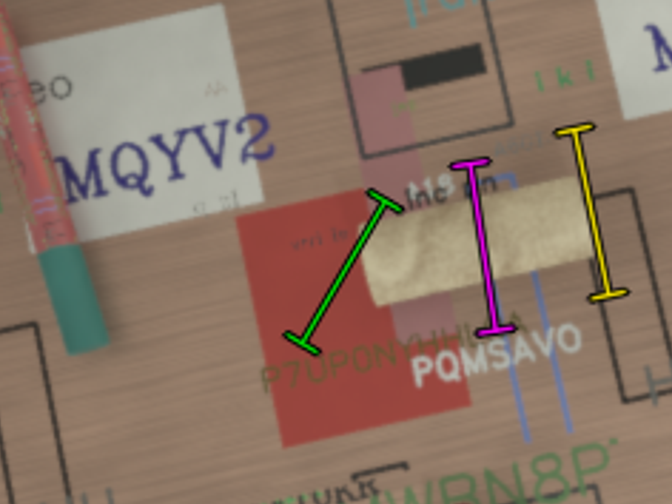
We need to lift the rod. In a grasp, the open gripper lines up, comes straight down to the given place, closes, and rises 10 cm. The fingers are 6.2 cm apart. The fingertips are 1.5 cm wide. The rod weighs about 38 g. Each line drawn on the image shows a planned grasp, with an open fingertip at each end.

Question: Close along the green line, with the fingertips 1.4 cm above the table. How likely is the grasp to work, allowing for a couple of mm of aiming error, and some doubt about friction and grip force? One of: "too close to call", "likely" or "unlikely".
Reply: unlikely
